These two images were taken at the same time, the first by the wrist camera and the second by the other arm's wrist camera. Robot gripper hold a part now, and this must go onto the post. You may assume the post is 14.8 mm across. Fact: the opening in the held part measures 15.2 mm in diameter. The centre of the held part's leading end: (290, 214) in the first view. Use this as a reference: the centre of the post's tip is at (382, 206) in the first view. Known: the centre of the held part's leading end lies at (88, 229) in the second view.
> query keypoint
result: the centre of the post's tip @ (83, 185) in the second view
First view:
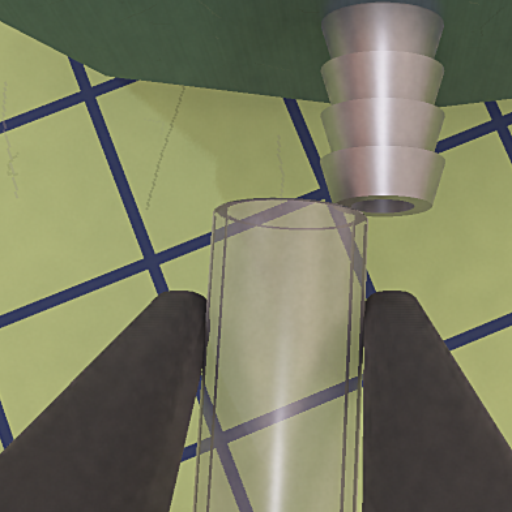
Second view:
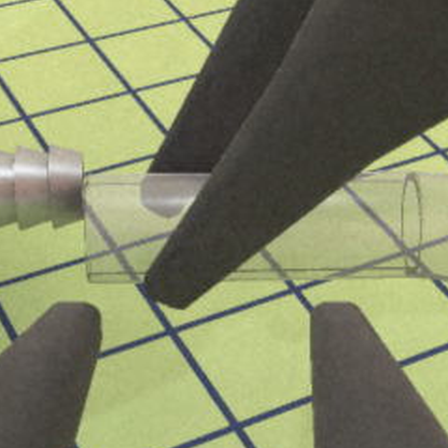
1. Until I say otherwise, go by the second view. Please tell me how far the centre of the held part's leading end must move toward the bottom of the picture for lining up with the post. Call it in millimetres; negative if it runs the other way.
-7.4
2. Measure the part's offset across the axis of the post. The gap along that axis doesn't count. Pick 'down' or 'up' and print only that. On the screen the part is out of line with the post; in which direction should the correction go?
up
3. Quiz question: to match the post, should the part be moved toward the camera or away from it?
Away from it
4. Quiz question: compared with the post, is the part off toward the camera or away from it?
Toward it
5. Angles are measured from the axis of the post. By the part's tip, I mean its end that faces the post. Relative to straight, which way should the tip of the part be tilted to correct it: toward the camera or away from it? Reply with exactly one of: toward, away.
toward
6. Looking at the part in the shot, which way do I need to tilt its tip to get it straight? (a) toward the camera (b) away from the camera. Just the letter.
a
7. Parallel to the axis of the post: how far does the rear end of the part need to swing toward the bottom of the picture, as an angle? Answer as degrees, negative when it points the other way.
-1
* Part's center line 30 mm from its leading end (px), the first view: (277, 475)
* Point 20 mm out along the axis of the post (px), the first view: (383, 378)
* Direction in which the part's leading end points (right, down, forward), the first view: [0.04, -0.97, 0.23]
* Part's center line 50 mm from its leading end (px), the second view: (385, 224)
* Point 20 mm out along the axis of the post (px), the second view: (199, 181)
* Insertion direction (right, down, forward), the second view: [-0.99, 0.04, -0.12]
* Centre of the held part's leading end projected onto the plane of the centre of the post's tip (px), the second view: (83, 229)
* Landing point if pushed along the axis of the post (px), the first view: (291, 208)
